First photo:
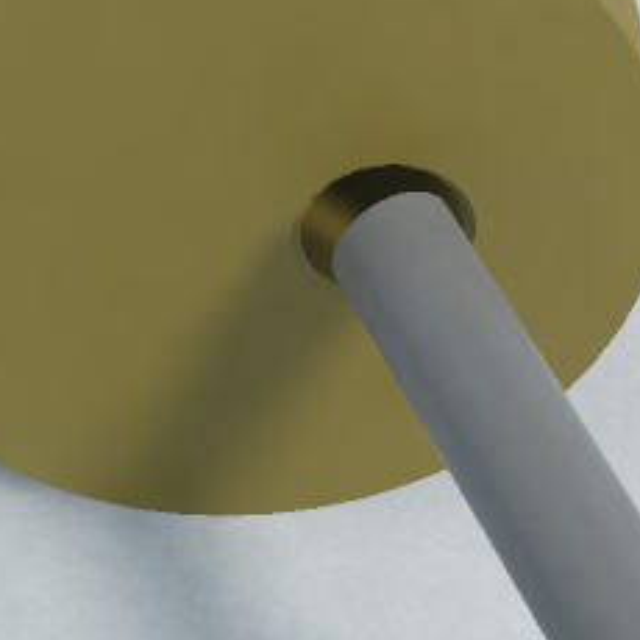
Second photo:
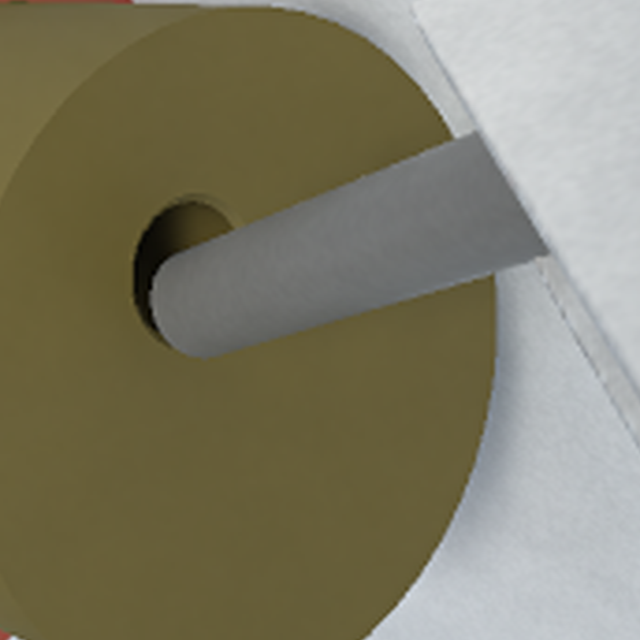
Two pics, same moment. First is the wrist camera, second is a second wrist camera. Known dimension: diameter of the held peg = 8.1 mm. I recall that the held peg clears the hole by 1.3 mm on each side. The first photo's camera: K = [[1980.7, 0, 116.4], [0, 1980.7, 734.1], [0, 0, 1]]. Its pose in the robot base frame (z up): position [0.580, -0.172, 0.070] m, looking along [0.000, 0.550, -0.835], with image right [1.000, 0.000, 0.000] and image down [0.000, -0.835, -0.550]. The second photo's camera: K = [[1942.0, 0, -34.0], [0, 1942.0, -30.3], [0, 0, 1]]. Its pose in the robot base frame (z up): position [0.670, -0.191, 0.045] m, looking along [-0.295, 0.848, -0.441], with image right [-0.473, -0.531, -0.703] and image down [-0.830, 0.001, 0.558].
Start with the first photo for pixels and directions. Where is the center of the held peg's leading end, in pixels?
(391, 242)
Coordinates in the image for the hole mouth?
(382, 237)
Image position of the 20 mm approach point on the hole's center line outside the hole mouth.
(406, 469)
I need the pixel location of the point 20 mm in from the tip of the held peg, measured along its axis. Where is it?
(532, 476)
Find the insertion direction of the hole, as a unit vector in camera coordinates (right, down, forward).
[0.00, -0.83, 0.55]
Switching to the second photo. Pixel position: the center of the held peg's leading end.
(199, 303)
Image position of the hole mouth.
(194, 272)
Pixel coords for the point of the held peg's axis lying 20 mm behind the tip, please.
(341, 253)
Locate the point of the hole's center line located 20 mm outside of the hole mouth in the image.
(378, 310)
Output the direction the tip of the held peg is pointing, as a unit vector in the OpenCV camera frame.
[-0.36, 0.32, 0.88]
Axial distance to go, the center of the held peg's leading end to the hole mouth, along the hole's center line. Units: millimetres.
3.6 mm
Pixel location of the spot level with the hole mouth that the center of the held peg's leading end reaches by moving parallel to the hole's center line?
(169, 296)
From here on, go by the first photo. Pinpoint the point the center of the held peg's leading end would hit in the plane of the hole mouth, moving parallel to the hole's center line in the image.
(386, 202)
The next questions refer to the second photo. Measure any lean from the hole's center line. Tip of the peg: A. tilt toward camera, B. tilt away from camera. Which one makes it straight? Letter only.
A
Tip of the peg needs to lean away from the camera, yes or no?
No
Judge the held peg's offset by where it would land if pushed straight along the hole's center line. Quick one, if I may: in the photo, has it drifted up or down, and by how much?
Down, 2.2 mm
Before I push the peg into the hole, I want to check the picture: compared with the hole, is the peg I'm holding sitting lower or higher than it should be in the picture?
lower
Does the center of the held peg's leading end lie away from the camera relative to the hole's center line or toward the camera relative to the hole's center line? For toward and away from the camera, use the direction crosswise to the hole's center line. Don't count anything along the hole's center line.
Toward
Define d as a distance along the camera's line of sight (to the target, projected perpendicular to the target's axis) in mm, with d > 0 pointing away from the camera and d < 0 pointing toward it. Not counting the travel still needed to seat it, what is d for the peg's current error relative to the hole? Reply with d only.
-1.9
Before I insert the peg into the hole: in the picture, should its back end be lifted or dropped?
Dropped
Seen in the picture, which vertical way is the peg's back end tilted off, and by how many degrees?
Up, 15°
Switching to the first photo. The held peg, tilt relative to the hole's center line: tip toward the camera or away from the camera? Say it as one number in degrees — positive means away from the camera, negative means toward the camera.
-7
